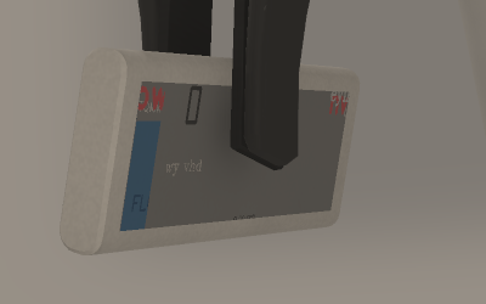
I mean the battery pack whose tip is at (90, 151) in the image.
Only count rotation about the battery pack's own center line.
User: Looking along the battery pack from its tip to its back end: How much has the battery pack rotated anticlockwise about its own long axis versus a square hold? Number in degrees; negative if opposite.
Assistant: -19
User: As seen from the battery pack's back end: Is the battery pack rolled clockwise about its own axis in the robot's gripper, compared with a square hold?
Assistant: No
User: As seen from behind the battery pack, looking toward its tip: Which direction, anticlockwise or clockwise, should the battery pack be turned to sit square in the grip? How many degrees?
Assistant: Clockwise, 19°
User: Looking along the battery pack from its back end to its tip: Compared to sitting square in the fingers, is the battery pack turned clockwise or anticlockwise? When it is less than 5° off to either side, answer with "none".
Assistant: Anticlockwise
